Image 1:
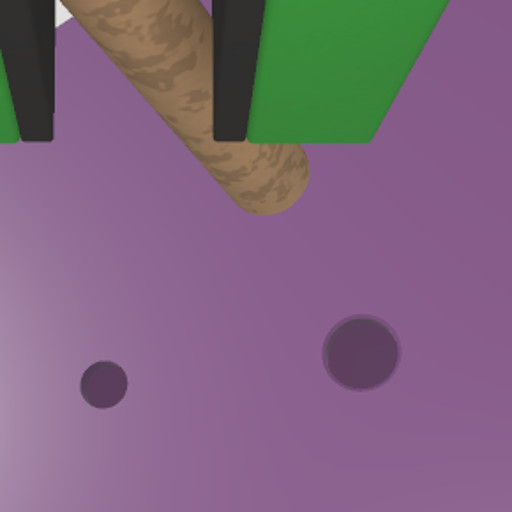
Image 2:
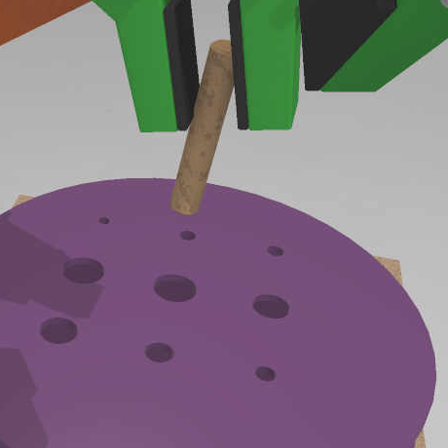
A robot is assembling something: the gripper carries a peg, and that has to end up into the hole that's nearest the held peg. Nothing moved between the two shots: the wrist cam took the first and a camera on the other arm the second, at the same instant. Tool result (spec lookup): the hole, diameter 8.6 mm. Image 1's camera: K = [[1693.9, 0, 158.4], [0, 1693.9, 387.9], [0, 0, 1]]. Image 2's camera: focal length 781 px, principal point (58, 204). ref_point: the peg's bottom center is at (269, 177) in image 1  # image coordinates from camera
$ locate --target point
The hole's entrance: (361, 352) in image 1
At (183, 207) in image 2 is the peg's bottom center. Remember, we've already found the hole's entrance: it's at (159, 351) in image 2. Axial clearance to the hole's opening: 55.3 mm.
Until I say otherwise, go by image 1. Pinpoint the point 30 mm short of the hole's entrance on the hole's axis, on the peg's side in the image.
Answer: (330, 288)
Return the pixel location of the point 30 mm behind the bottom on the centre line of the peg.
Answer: (159, 35)
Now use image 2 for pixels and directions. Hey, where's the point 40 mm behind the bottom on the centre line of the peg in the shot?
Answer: (220, 71)
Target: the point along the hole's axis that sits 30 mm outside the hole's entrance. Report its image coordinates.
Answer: (169, 273)
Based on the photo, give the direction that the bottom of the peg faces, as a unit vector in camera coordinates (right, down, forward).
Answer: [-0.12, 0.79, 0.60]
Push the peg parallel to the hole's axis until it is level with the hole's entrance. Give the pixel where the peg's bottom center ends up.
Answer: (163, 361)
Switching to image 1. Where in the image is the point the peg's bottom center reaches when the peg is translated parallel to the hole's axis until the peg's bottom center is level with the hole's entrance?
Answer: (342, 323)
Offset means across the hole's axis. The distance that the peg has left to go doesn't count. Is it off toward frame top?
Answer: Yes
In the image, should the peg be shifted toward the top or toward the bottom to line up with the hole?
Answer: Toward the bottom
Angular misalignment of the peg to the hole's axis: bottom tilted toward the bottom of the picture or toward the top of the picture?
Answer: Down
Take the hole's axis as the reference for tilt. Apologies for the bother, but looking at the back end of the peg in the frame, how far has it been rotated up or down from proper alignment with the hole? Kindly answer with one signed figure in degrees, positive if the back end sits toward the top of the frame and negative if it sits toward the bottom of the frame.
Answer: +2°
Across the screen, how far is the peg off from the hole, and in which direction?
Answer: 2.2 mm to the left
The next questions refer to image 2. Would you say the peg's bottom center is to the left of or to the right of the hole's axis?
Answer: Right
